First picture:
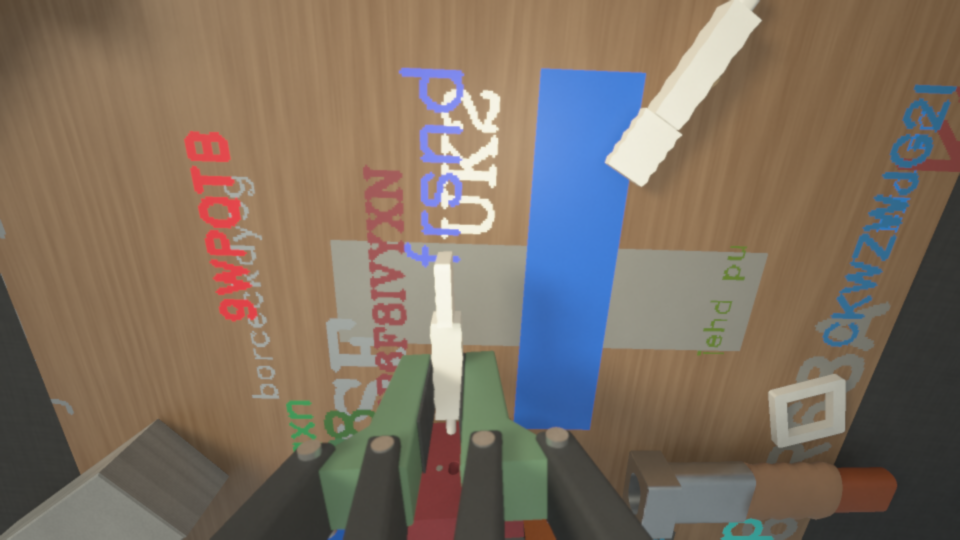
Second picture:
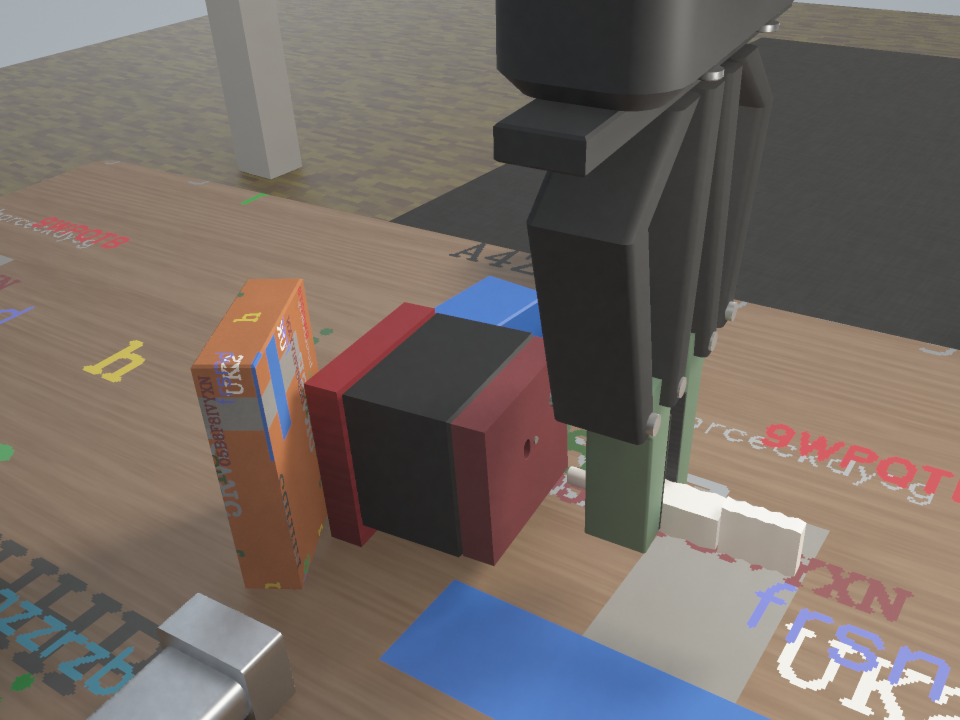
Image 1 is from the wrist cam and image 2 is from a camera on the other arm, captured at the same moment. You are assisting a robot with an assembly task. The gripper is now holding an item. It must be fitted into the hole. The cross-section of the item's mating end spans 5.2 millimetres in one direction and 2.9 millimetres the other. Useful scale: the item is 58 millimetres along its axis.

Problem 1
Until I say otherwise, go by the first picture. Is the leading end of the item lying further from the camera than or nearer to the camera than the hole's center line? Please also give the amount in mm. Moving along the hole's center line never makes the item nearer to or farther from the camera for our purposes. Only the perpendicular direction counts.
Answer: 4.4 mm further

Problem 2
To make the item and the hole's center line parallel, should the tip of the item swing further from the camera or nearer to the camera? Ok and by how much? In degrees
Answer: 0°

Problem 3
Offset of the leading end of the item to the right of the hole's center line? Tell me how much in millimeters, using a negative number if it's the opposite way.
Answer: 0.6

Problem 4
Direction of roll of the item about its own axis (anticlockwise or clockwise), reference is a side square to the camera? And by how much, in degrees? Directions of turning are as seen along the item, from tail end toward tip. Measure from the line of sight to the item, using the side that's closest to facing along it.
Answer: 5° clockwise
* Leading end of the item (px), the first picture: (451, 429)
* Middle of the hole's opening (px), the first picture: (453, 467)
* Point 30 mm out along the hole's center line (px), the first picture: (445, 389)
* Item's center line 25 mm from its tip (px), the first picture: (448, 361)
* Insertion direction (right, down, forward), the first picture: [0.06, 0.93, 0.35]
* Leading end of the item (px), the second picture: (569, 475)
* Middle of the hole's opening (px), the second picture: (527, 449)
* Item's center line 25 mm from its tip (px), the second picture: (663, 505)
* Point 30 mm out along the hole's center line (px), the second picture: (638, 479)
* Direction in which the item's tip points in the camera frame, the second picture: [-0.85, -0.24, 0.47]
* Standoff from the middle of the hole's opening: 11.7 mm
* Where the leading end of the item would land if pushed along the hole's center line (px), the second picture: (527, 463)
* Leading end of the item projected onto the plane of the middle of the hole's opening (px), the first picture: (454, 457)
